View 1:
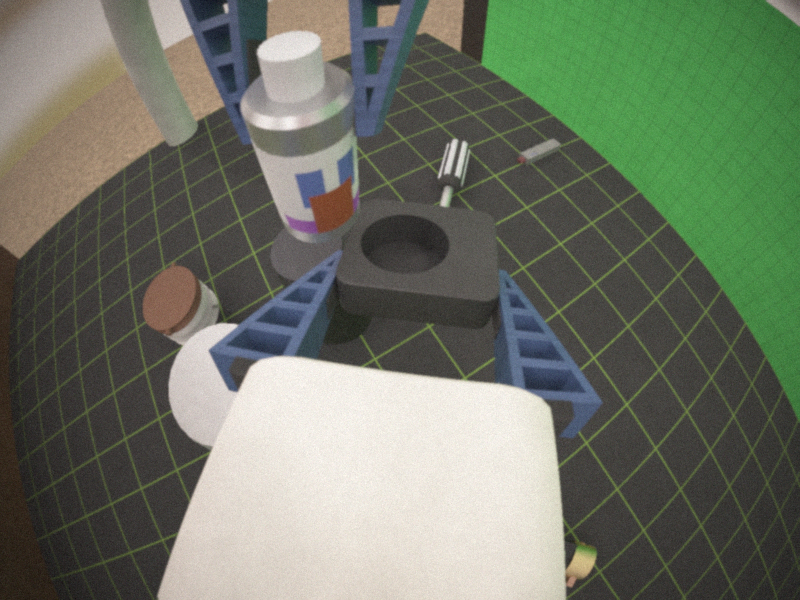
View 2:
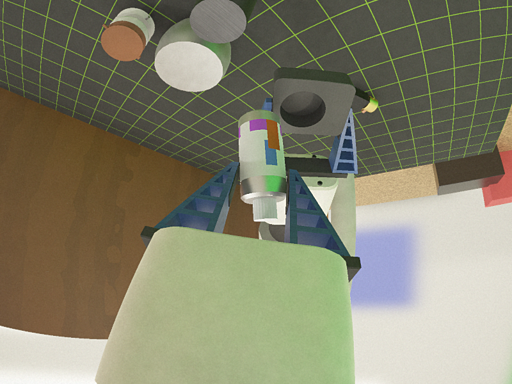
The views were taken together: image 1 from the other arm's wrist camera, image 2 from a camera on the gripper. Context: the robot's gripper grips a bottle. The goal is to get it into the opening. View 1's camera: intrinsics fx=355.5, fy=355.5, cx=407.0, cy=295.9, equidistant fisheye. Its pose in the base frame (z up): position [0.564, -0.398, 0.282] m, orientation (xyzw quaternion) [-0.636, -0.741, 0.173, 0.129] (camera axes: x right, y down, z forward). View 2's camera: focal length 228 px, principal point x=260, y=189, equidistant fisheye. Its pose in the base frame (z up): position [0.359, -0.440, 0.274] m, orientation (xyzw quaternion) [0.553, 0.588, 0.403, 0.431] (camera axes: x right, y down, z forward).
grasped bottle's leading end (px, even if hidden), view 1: x=321, y=211
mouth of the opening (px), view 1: x=405, y=241
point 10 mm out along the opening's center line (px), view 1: x=406, y=220
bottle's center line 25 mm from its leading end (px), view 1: x=311, y=167
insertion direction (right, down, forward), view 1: [-0.04, 0.64, 0.77]
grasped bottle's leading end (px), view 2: x=259, y=119
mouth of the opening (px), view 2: x=302, y=110
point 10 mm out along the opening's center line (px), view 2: x=304, y=119
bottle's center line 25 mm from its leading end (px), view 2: x=261, y=152
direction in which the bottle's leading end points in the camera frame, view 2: [-0.06, -0.97, 0.25]
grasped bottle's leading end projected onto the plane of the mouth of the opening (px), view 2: x=259, y=109
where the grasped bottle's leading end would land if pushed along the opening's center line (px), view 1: x=324, y=234
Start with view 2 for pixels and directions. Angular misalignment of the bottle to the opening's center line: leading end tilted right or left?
left
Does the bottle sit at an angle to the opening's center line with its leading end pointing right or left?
left
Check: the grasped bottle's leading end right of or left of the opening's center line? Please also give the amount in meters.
0.0314 m left
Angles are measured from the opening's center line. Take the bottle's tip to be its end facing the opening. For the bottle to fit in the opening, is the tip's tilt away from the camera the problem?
No
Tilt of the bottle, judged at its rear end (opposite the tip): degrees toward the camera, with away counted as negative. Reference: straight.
-19°
